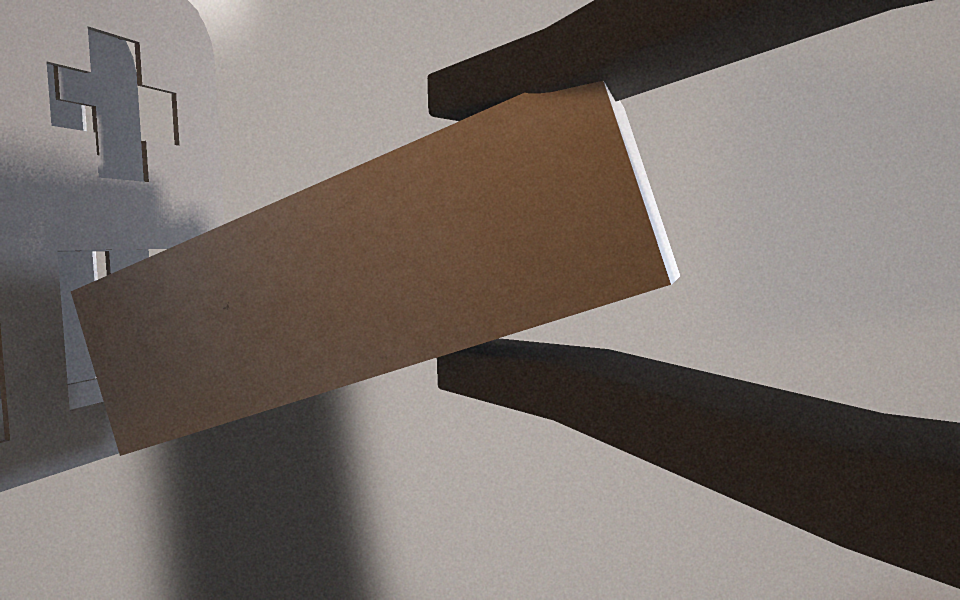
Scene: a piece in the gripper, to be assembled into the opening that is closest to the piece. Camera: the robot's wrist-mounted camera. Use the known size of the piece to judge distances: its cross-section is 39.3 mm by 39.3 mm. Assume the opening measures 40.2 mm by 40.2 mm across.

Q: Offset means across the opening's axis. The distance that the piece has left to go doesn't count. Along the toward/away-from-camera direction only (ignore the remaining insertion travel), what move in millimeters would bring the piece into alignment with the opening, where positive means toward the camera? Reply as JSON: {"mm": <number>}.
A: {"mm": -6}
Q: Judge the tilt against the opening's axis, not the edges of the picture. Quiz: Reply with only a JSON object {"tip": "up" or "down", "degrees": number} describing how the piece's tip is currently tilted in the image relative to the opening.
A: {"tip": "down", "degrees": 18}
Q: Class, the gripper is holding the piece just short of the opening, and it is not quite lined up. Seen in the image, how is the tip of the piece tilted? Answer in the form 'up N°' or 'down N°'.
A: down 18°
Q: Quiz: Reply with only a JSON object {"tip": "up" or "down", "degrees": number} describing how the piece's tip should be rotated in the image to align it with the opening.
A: {"tip": "up", "degrees": 18}
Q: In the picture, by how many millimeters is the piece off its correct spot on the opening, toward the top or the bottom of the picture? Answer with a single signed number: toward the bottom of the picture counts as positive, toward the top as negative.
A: +10 mm
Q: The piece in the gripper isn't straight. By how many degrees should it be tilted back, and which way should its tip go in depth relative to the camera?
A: 2°, tip away from the camera
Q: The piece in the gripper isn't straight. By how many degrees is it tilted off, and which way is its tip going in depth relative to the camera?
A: 2°, tip toward the camera
